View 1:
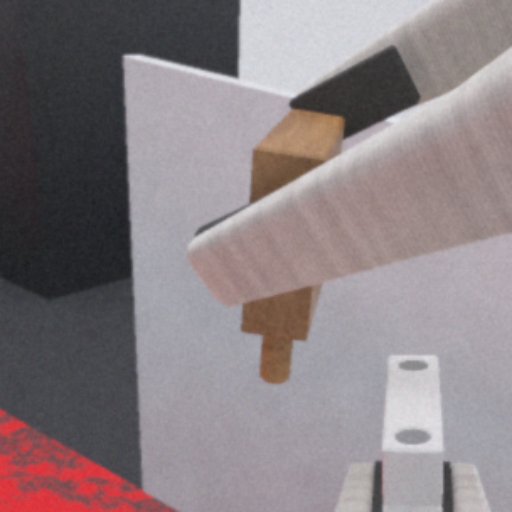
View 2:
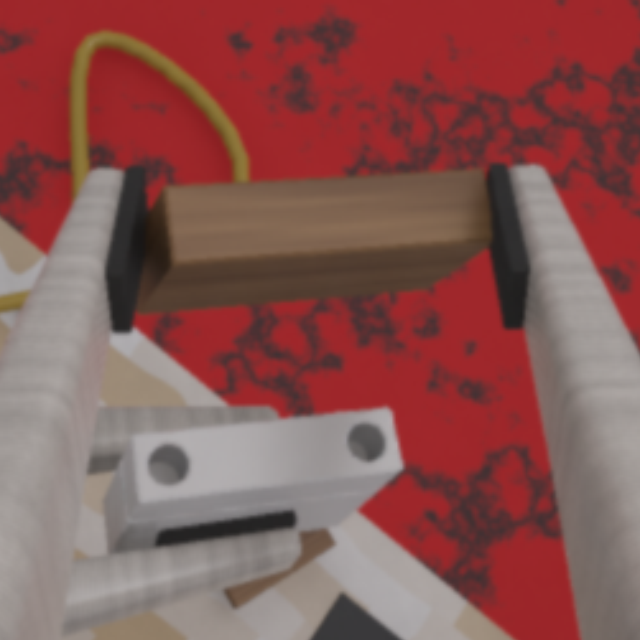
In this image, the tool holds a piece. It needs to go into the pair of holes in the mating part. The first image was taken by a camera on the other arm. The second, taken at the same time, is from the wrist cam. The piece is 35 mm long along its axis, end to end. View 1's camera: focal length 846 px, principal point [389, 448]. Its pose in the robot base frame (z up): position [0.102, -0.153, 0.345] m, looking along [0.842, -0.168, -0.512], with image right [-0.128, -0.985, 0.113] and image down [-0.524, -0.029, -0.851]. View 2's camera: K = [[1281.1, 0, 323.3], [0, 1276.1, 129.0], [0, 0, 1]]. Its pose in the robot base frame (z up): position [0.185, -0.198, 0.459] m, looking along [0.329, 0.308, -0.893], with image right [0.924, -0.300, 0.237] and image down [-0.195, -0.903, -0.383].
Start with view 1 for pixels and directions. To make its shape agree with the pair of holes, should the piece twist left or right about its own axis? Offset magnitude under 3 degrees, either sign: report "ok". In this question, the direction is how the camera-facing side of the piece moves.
ok
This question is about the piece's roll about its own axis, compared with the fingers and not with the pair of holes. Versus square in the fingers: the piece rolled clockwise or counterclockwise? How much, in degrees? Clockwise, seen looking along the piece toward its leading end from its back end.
Counterclockwise, 8 degrees
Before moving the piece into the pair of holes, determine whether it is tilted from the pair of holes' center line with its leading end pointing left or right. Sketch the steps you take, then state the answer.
Leading end at [285, 344]
30 mm back along its center line: [302, 161]
If it were straight, that would be at [272, 159]
The difference has a component of 30.3 px right
At about 6.6 px/mm, that's 30.3 / 6.6 = 4.6 mm
Its back end leans asin(4.6 / 30) = 9° that way, so its leading end points left
Answer: Left
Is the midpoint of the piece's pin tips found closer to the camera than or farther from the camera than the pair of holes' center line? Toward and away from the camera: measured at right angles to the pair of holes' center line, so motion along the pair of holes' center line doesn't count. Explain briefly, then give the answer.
View 1: leading end at [285, 344], pair of holes at [413, 396]
View 2: leading end at [265, 285], pair of holes at [270, 452]
Let g be the gap along the axis, d the offset away from view 1's camera, and s the offset to the right in view 1
s ≈ -21.4 mm
In view 1 it looks 8.7 mm out along the axis: 0.91 g + 0.42 d + 0.03 s = 8.7
In view 2 it looks -15.2 mm across the axis (right is positive): 0.62 d + 0.78 s = -15.2
Solving: g = 9.2 mm, d = 2.4 mm
Answer: Farther
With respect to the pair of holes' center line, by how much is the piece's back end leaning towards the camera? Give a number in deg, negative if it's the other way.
+1
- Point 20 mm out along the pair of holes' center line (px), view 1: [413, 283]
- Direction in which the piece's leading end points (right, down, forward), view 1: [-0.14, 0.87, 0.47]
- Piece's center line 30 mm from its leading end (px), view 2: [326, 224]
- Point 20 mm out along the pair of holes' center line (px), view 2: [305, 407]
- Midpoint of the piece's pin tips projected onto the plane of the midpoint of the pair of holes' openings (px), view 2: [251, 310]
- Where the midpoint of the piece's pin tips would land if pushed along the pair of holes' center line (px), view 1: [289, 394]
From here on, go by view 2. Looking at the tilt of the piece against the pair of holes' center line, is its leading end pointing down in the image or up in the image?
Up
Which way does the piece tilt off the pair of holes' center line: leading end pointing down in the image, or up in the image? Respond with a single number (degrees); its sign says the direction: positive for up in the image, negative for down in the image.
+9
